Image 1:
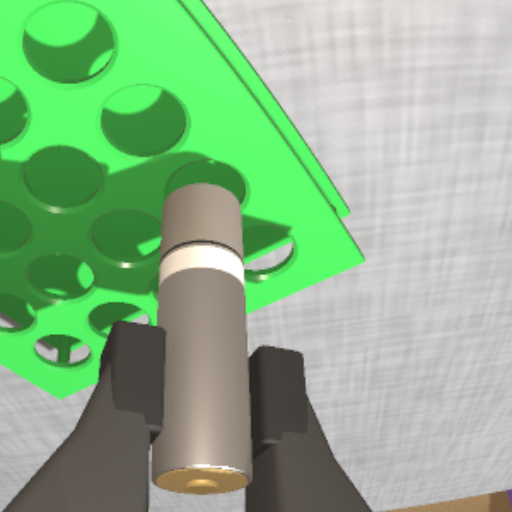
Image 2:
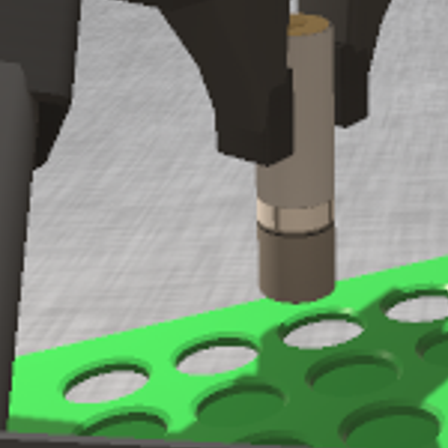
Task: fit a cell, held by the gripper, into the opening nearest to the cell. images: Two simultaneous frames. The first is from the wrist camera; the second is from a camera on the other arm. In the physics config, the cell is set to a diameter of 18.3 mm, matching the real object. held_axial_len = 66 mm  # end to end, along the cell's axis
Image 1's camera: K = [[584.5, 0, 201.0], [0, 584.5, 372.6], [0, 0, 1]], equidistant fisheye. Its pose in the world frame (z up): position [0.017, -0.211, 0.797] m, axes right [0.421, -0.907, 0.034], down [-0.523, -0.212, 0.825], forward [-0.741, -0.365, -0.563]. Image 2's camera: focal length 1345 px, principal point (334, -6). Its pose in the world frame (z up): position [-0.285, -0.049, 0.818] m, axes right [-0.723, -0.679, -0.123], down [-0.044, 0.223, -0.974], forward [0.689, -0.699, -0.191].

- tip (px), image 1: (201, 209)
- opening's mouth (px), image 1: (207, 194)
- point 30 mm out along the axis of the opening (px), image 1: (212, 279)
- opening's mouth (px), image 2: (322, 326)
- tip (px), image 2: (297, 286)
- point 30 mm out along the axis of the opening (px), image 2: (306, 208)
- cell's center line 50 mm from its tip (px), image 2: (293, 87)
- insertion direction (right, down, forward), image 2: [0.12, 0.97, 0.19]
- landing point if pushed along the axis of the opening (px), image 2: (303, 329)
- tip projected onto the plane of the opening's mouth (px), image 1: (200, 181)
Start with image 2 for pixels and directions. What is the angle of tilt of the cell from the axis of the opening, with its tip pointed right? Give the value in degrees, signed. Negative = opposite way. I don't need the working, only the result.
-6
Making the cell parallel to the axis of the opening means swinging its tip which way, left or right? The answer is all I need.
right
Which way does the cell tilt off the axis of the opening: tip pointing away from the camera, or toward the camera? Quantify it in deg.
away, 5°
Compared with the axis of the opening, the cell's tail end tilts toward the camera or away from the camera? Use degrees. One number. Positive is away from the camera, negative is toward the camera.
-5
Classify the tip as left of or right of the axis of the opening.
left
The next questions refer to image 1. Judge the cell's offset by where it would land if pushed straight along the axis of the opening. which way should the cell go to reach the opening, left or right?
right
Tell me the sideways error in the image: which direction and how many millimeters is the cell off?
Left, 1.6 mm
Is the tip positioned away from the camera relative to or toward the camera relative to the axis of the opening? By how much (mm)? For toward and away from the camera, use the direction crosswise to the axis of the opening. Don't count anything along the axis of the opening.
toward, 4.3 mm
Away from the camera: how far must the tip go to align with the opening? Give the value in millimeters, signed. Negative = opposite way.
4.3
